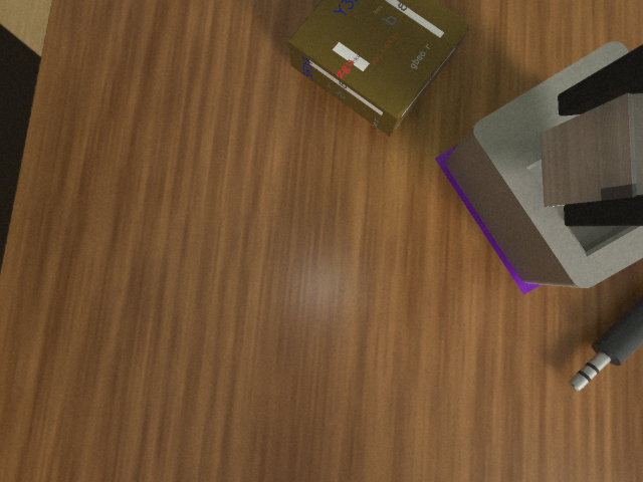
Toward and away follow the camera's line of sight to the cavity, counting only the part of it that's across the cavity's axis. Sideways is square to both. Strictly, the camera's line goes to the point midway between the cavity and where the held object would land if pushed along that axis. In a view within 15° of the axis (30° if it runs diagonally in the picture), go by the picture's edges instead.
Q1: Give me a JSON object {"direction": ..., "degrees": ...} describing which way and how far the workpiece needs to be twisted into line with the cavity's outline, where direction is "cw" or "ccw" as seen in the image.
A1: {"direction": "ccw", "degrees": 26.5}
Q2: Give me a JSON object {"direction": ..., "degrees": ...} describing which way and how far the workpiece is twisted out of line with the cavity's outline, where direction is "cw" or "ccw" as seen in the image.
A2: {"direction": "cw", "degrees": 26.5}
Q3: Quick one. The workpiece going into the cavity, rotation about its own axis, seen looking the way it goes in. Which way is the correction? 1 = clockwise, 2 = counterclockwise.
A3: 2
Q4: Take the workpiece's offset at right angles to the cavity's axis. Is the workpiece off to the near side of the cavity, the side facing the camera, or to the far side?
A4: near
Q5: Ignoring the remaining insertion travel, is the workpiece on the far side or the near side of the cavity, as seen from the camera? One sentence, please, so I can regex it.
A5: It is on the near side.
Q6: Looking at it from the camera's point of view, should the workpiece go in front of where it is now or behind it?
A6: behind
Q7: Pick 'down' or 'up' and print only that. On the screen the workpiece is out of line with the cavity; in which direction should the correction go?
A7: down
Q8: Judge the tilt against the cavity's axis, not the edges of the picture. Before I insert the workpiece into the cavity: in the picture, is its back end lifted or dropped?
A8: Dropped
